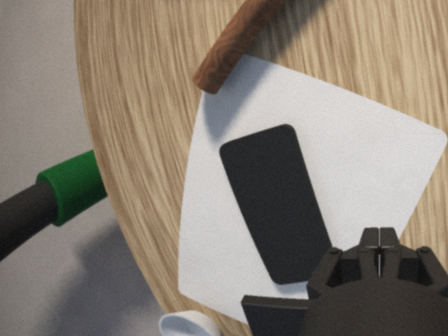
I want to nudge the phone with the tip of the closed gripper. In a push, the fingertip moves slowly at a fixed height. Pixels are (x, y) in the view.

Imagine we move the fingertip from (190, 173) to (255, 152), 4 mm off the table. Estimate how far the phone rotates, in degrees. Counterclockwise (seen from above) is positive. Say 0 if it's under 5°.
-24
